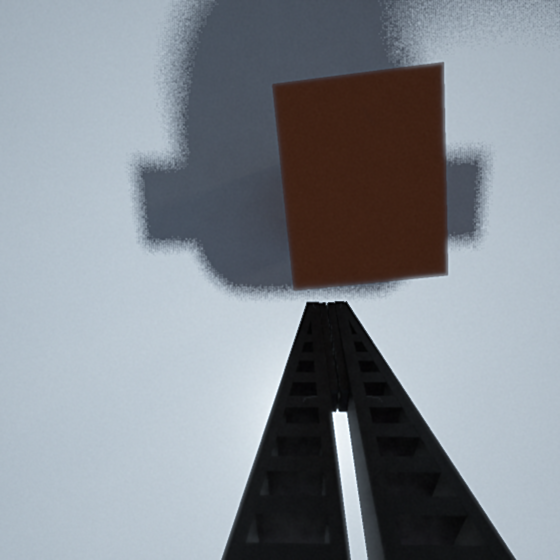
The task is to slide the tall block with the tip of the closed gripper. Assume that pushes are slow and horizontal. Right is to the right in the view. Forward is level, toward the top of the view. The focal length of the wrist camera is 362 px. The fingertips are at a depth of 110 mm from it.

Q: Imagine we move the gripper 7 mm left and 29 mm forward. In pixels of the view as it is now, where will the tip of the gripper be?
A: (305, 213)

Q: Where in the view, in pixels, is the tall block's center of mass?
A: (332, 194)

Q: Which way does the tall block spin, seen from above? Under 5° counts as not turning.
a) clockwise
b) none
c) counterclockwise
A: a

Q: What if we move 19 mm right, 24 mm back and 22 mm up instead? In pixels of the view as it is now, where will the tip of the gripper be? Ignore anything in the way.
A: (404, 425)

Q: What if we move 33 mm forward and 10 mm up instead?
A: (332, 200)

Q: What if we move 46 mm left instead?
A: (176, 309)
